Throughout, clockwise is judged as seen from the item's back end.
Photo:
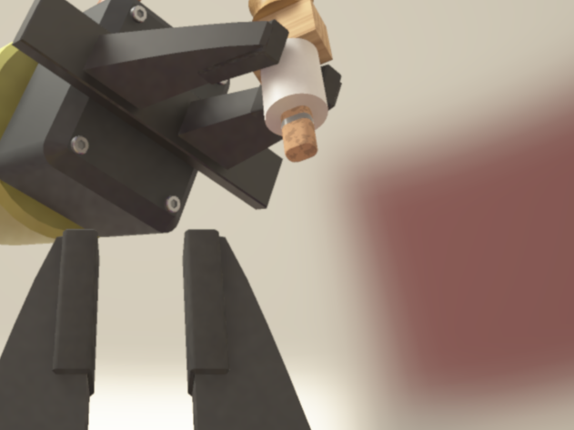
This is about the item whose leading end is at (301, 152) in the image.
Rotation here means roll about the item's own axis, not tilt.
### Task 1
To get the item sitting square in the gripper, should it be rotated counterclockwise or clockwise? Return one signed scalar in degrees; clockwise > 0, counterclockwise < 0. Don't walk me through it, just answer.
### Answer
16.7

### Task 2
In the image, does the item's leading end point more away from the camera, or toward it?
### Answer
Toward
